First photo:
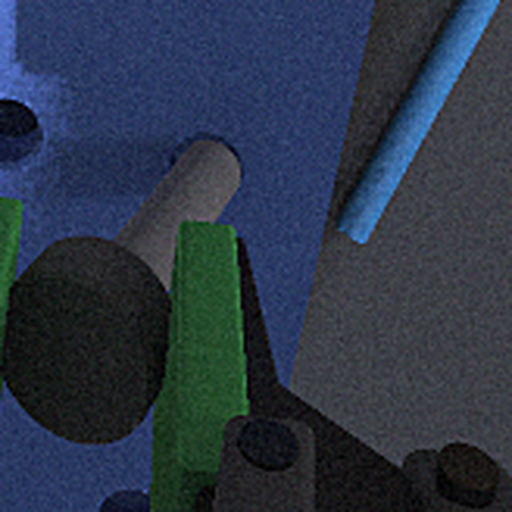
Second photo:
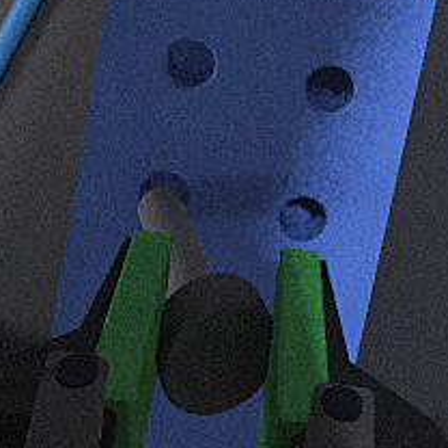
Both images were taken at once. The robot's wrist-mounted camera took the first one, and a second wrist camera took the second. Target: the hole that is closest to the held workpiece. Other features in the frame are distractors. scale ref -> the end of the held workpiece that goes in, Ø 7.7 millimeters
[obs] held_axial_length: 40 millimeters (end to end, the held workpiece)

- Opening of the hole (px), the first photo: (202, 169)
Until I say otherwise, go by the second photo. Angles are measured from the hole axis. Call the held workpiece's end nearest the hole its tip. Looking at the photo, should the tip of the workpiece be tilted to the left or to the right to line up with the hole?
To the right.
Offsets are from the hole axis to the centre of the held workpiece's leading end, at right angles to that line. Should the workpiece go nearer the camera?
Yes
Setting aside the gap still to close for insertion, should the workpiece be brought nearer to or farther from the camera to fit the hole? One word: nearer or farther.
nearer
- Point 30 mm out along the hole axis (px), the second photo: (136, 302)
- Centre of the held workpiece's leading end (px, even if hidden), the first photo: (212, 168)
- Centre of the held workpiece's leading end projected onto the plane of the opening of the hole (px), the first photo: (212, 162)
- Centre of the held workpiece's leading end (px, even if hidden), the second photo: (158, 205)
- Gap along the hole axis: 0.14 cm
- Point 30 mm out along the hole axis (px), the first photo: (206, 330)
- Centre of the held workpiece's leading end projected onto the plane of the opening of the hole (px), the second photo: (159, 201)
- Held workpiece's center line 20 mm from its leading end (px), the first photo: (150, 251)
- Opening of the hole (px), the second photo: (166, 195)
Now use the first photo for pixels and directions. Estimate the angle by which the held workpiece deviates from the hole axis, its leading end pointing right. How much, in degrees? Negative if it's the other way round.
21
